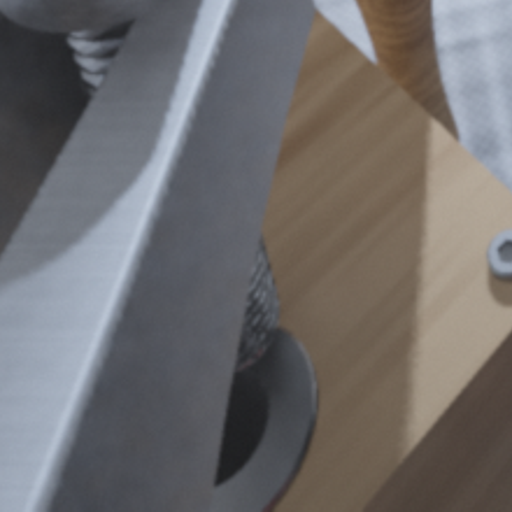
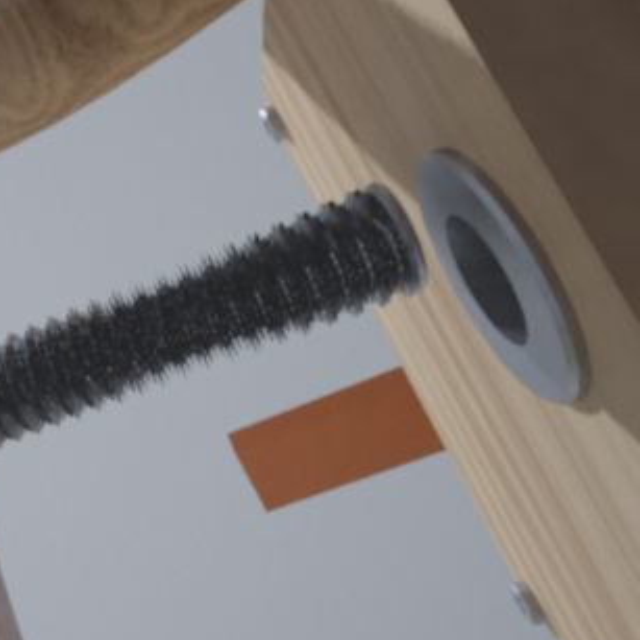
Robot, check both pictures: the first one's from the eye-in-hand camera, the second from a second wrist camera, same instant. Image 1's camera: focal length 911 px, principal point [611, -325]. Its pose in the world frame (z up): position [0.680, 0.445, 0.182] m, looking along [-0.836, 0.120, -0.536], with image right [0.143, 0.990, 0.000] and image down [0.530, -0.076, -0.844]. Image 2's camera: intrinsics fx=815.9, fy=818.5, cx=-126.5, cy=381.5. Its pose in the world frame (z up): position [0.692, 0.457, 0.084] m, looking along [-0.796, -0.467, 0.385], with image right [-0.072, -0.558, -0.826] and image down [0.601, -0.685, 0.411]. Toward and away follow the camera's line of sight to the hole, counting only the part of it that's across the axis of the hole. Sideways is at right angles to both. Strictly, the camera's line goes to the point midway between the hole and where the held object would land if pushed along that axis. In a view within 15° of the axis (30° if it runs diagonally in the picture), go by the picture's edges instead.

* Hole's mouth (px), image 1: [215, 425]
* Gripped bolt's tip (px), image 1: [233, 325]
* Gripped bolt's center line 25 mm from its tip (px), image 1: [193, 199]
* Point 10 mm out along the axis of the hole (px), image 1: [191, 383]
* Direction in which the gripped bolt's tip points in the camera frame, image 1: [-0.07, 0.85, 0.53]
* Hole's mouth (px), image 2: [484, 280]
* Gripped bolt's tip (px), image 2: [400, 235]
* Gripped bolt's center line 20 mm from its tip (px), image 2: [154, 332]
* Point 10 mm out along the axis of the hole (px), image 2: [338, 340]
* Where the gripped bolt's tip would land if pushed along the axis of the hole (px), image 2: [429, 222]
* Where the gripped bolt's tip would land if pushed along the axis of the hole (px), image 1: [238, 334]
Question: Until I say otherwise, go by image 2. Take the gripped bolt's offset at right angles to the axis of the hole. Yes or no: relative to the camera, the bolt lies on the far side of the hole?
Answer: Yes
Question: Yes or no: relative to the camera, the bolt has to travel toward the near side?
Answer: Yes
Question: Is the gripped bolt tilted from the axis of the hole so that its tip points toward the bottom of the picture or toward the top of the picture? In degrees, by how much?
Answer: 3.1° down
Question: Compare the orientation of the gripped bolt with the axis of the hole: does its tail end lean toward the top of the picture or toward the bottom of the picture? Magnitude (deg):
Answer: 3.1° up
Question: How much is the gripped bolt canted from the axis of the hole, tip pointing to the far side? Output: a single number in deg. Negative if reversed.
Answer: 2.5
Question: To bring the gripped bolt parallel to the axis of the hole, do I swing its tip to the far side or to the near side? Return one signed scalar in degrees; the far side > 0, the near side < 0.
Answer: -2.5
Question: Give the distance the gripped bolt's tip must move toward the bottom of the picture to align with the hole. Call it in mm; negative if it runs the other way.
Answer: 5.5
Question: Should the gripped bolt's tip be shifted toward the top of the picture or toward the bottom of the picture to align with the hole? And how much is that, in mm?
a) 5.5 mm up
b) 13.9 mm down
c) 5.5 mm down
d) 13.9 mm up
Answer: c
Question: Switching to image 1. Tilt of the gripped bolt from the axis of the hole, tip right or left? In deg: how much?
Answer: 3.2° left
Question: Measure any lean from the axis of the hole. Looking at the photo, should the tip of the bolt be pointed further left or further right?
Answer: It should be pointed further right.
